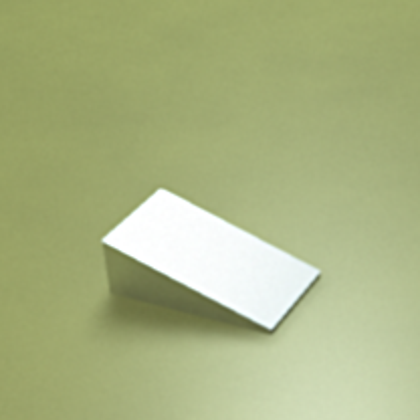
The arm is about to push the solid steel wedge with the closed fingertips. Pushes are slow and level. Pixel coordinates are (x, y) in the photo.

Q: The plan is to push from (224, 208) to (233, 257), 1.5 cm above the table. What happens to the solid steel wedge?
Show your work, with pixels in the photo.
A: In the photo, it goes mostly down.
The center of mass is at (192, 262). Projected to the push's height, it's at (191, 251).
The push's line passes right of the center of mass.
Pushing down, right of the center of mass, turns it clockwise.
Answer: It slides, and turns clockwise by about 35° (seen from above).
